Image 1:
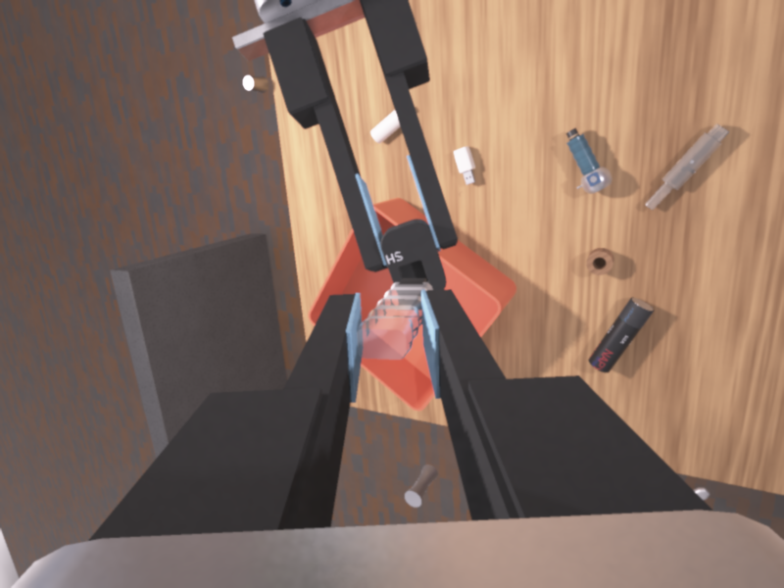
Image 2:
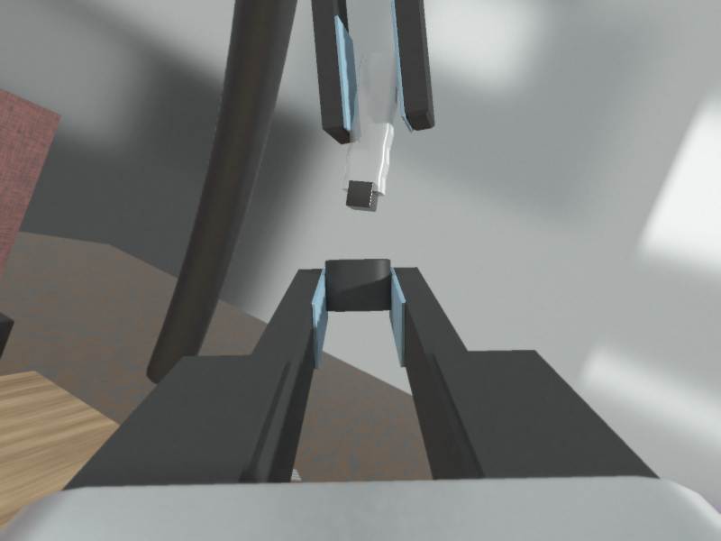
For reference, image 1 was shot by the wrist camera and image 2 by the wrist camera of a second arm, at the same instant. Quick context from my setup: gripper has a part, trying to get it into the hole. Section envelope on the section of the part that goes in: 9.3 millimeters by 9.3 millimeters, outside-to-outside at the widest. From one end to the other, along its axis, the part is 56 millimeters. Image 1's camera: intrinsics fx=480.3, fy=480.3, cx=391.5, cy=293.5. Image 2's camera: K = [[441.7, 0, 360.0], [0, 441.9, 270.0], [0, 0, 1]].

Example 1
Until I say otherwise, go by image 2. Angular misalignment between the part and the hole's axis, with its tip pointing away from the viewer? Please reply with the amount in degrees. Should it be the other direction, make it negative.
+1
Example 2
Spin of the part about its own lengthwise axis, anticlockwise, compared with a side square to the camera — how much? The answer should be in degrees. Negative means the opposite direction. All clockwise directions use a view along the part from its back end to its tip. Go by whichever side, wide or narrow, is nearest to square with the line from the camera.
-17
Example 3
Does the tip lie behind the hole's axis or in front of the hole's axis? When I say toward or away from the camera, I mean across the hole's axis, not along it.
Behind
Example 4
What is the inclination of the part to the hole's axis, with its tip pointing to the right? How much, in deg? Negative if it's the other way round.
-9
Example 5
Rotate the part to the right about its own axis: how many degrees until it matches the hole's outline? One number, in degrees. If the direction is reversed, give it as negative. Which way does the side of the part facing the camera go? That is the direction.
+17
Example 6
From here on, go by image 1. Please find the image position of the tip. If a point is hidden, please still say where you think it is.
(414, 290)
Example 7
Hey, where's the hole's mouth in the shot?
(413, 274)
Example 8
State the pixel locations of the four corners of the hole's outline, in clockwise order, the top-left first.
(398, 267), (421, 259), (428, 282), (406, 289)
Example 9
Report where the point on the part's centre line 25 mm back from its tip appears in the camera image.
(402, 310)
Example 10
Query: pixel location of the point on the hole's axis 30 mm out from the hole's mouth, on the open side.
(412, 292)
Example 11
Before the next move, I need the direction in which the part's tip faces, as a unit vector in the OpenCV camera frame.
[0.21, -0.27, 0.94]
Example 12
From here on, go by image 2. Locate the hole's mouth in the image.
(362, 261)
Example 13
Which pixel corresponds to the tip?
(361, 208)
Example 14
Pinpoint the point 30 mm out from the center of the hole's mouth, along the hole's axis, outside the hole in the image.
(360, 178)
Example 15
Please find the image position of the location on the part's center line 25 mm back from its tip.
(370, 141)
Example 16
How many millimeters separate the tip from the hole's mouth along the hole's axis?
19.3 mm
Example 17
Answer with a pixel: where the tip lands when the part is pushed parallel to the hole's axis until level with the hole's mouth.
(362, 261)
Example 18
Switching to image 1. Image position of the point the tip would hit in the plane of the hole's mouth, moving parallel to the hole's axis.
(415, 279)
